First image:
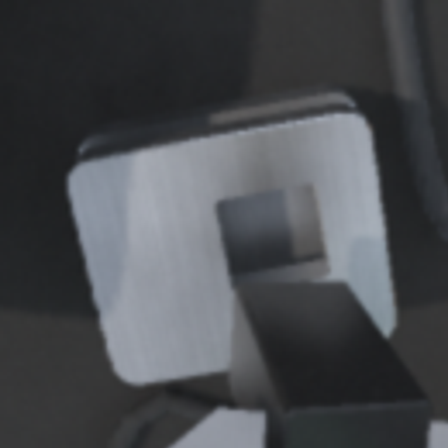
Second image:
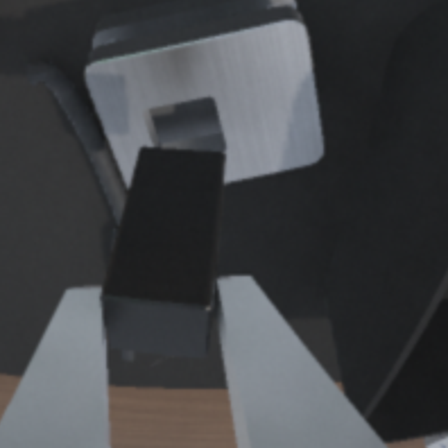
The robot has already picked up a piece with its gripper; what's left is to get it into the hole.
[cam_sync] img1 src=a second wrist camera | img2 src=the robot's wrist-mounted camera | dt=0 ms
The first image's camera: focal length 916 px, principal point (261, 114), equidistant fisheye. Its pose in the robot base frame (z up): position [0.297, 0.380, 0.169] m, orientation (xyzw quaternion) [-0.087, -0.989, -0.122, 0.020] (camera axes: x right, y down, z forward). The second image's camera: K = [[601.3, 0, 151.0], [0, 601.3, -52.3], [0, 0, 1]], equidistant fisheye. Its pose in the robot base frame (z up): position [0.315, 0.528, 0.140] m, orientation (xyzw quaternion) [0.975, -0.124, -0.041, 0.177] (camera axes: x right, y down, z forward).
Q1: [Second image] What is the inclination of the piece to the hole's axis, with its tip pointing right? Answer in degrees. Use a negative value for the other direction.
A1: +7
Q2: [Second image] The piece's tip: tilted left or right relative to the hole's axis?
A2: Right
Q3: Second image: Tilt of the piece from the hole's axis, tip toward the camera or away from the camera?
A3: Toward
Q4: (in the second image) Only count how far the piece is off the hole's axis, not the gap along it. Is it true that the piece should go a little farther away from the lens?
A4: Yes
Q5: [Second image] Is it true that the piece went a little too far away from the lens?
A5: No
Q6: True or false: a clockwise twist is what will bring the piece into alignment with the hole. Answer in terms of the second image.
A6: False
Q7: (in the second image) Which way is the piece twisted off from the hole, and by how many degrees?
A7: Clockwise, 13°
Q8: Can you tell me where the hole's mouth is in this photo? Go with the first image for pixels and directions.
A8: (273, 239)
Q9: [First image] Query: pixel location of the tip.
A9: (288, 333)
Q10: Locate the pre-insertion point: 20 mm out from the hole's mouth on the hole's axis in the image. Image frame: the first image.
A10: (283, 288)
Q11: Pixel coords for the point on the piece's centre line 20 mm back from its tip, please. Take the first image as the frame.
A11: (319, 398)
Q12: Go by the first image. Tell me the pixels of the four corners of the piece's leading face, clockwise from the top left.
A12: (237, 284), (345, 282), (335, 378), (231, 382)
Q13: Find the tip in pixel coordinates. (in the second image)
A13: (182, 178)
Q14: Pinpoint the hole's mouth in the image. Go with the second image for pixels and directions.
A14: (185, 131)
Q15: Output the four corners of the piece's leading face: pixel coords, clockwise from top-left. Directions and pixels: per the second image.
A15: (141, 146), (224, 151), (220, 207), (144, 201)
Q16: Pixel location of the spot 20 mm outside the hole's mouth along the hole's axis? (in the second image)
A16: (186, 187)
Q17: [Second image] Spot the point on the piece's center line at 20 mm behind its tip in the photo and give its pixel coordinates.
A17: (169, 252)
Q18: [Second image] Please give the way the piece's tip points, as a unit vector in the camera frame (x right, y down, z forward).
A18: [0.15, -0.39, 0.91]
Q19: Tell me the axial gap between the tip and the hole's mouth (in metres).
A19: 0.023
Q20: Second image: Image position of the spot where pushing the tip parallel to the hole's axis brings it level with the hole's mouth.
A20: (181, 111)
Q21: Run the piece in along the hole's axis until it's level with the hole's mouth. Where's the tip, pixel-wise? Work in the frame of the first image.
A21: (276, 271)
